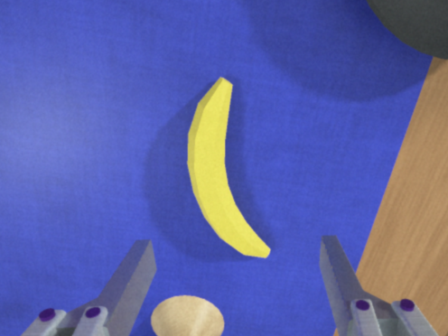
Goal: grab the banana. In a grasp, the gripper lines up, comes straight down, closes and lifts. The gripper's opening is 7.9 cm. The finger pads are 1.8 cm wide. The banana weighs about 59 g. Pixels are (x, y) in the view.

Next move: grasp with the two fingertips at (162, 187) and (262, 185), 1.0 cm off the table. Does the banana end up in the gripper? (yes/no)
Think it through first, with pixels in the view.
Way in: clear.
The fingers overlap it by 1.5 cm from their tips.
Width at the pads: 3.1 cm
Once gripped, the pads press on it about 5° from head-on.
Weight: about 59 g
Center of mass: (219, 186), 0.7 cm horizontally from the middle of where it's gripped
The pads can hold that.
Answer: yes
